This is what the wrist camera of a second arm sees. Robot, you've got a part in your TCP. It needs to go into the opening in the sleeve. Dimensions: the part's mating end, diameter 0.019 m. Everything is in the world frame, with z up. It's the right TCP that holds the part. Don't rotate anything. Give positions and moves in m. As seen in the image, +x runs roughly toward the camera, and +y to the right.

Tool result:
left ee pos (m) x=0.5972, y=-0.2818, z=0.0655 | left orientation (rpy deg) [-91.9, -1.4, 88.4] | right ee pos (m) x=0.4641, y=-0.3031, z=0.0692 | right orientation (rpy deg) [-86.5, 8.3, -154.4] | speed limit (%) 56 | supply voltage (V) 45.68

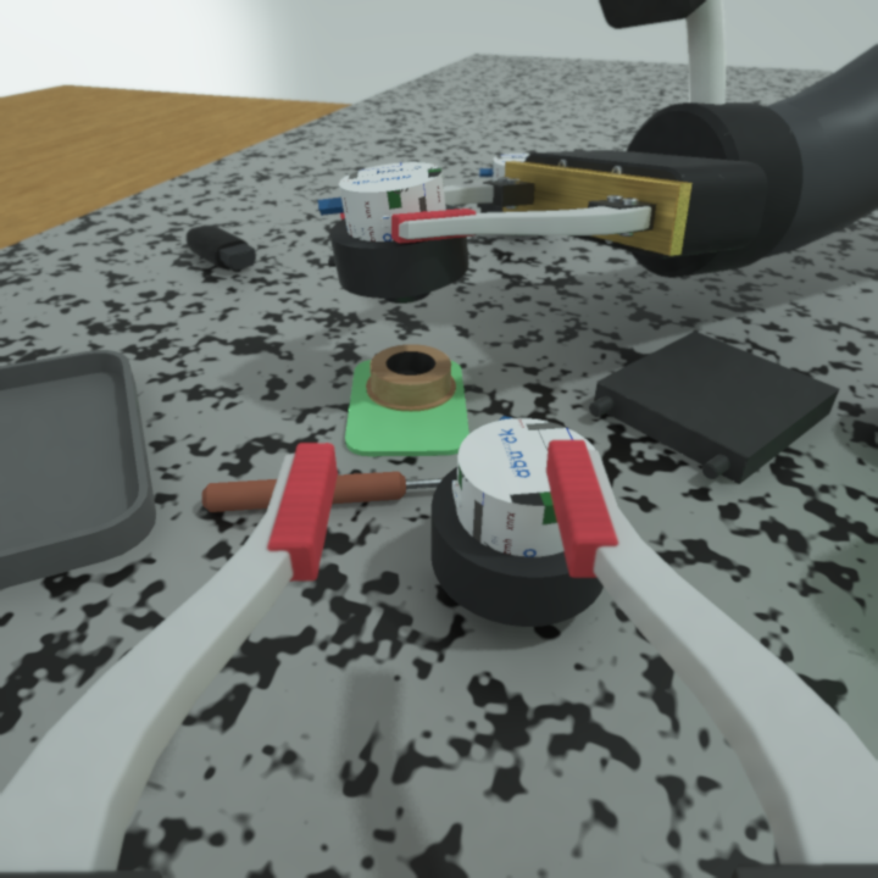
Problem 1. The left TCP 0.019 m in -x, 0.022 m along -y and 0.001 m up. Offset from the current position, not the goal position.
x=-0.0190, y=-0.0220, z=0.0010

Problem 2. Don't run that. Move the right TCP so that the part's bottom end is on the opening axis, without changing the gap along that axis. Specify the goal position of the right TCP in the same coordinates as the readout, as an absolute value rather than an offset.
x=0.4693, y=-0.3021, z=0.0692
